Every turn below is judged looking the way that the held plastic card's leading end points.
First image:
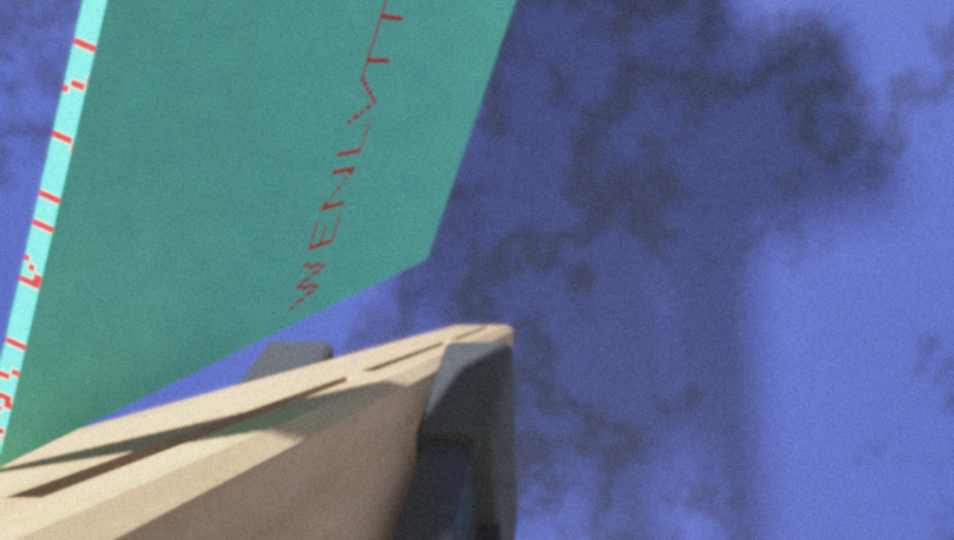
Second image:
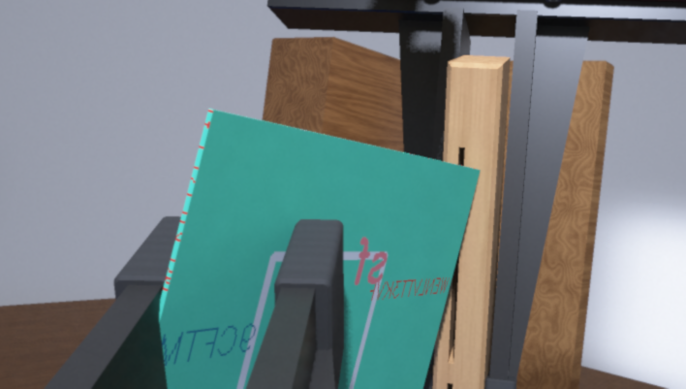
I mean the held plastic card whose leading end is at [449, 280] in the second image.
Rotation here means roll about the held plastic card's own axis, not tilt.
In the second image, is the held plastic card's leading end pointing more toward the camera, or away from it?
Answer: away
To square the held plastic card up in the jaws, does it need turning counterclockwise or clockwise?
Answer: counterclockwise
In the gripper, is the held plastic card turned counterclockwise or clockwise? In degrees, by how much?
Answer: 15.6° clockwise
